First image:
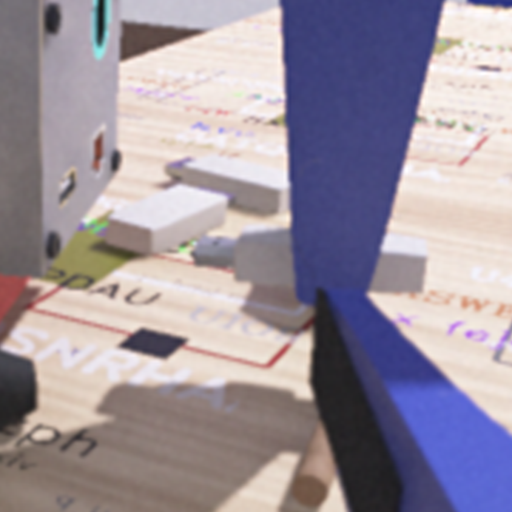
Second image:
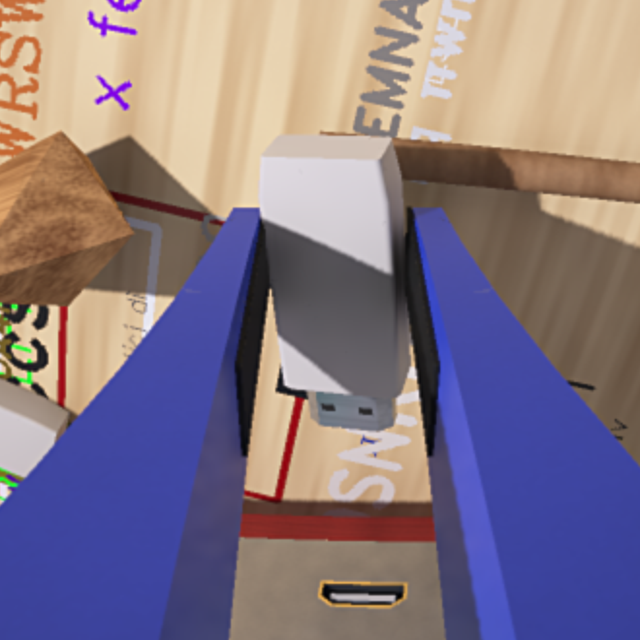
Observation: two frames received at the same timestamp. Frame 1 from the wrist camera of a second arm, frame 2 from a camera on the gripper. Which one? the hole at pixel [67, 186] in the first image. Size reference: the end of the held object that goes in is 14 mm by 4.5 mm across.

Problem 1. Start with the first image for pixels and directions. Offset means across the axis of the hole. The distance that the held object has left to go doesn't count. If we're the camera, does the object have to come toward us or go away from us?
toward us

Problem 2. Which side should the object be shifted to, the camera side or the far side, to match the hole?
The camera side, 4 mm.

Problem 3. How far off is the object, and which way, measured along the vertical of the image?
11 mm toward the bottom

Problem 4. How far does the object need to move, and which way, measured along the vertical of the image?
11 mm toward the top

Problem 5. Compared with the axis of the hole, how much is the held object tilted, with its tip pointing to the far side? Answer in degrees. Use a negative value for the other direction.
1.7

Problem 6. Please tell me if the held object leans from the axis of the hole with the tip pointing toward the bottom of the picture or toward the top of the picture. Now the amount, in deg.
down, 1.1°

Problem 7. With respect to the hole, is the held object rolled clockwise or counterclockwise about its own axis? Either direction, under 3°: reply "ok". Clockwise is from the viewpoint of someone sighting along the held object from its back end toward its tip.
clockwise
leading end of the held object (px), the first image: [198, 249]
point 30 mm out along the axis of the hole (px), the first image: [204, 197]
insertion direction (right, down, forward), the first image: [-0.98, -0.11, 0.17]
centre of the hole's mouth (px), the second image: [362, 594]
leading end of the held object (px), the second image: [352, 421]
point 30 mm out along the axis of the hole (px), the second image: [346, 465]
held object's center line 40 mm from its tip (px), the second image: [331, 198]
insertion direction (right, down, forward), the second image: [0.10, 0.89, 0.44]
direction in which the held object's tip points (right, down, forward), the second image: [0.08, 0.88, 0.47]
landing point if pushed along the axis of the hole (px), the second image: [366, 546]
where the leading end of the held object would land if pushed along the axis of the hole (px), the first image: [67, 237]
